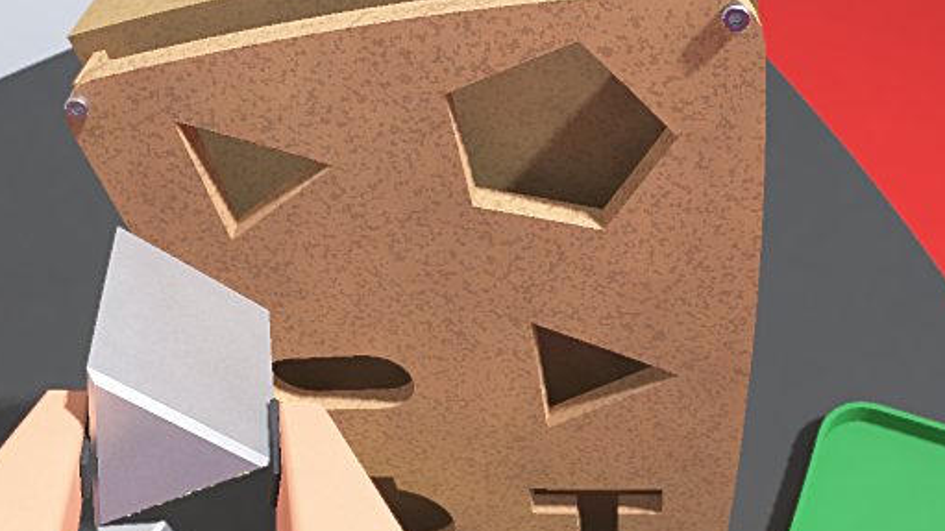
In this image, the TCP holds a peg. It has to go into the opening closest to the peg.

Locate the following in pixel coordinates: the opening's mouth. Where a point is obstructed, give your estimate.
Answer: [245, 177]
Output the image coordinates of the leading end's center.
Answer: [168, 302]
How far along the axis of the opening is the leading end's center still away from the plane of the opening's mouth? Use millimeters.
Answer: 46.8 mm
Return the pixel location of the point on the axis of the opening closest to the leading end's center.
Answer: [186, 336]
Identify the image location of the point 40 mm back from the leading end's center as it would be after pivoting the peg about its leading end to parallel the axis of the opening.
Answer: [96, 489]
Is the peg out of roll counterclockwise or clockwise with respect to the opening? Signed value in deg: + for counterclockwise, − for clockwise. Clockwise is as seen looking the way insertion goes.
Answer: -23
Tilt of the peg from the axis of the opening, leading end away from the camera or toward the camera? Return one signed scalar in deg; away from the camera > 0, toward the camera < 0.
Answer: 19
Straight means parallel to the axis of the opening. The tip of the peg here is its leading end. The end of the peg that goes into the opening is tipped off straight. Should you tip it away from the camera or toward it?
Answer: toward
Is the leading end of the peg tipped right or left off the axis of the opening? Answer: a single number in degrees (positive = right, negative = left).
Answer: -9
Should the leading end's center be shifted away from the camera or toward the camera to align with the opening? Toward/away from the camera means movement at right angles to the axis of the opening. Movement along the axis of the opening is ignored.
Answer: away
